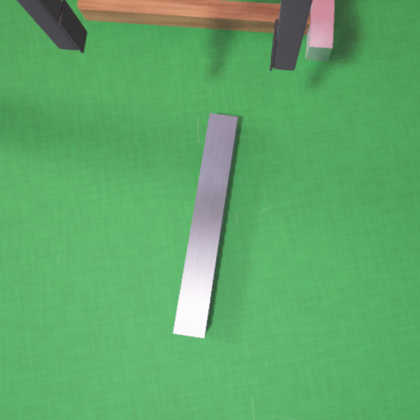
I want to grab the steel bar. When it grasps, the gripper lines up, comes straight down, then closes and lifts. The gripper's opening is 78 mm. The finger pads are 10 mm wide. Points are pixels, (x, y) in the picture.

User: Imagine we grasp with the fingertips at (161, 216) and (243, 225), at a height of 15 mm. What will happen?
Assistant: It's held firmly, and lifts cleanly.
